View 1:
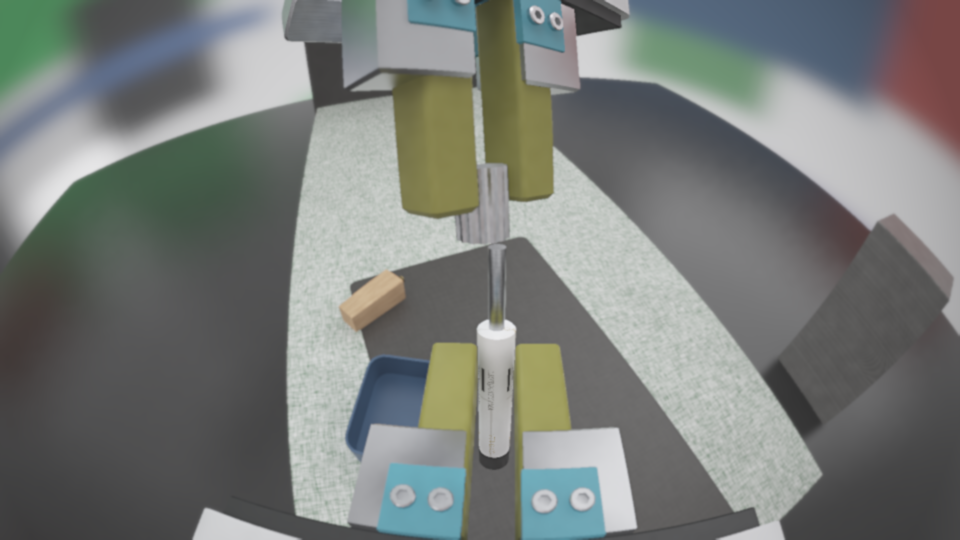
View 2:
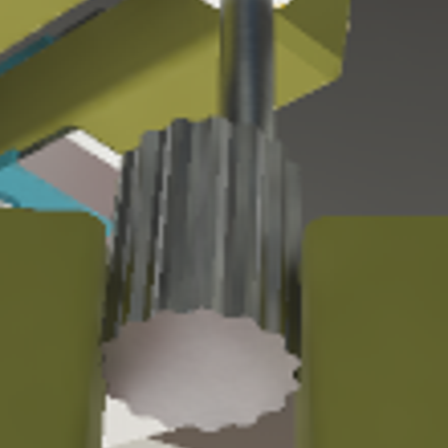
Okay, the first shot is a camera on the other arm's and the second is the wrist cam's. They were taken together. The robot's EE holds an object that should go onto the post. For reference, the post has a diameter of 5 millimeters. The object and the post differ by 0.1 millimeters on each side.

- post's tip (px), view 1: [497, 246]
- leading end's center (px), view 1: [483, 236]
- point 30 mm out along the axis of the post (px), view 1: [496, 136]
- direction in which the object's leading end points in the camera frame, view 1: [0.06, 0.92, 0.38]
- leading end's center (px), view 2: [209, 181]
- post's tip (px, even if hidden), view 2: [246, 173]
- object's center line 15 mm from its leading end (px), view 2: [200, 327]
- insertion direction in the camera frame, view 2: [0.06, -0.64, 0.77]
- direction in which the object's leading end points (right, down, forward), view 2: [0.08, -0.61, 0.79]
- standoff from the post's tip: 3.1 mm
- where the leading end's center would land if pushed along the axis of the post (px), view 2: [210, 154]
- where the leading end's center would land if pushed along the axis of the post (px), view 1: [483, 247]

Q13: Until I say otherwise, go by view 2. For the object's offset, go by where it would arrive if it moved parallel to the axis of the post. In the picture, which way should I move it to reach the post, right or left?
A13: right

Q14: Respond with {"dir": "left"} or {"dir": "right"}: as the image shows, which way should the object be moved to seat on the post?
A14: {"dir": "right"}

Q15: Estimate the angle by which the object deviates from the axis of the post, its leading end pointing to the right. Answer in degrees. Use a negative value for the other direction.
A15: 1

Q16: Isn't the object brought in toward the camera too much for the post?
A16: Yes

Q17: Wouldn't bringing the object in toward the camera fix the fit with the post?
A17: No
